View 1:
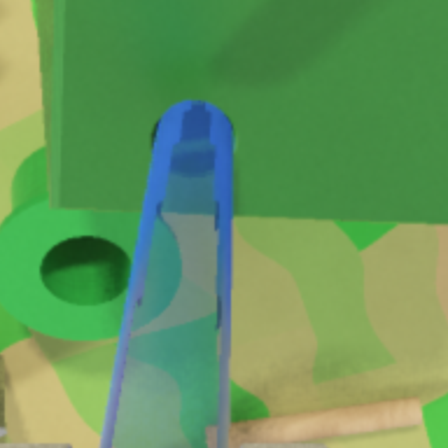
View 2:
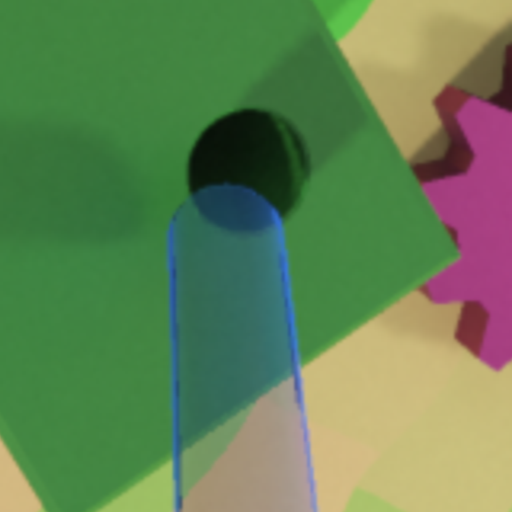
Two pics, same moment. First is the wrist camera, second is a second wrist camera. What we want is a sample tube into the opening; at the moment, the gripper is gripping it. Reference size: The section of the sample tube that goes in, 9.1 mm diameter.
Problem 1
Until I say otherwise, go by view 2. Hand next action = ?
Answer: Swing the sample tube's tail end 12° to the right and 18° toward the top of the picture, pivoting on its tip. Move the sample tube 3.4 mm to the right and 3.1 mm toward the top of the picture. Then push it straight in.
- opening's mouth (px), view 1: [194, 141]
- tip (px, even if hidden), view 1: [195, 137]
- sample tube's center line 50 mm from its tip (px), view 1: [179, 304]
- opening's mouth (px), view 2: [248, 171]
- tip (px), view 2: [225, 229]
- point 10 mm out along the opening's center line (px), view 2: [283, 203]
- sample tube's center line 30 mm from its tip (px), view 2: [245, 502]
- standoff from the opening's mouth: 5.3 mm
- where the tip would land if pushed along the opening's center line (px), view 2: [208, 211]
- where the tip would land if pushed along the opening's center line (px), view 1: [190, 109]
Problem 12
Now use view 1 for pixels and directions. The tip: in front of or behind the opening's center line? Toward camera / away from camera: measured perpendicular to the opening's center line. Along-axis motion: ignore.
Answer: in front
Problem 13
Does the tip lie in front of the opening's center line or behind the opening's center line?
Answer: in front
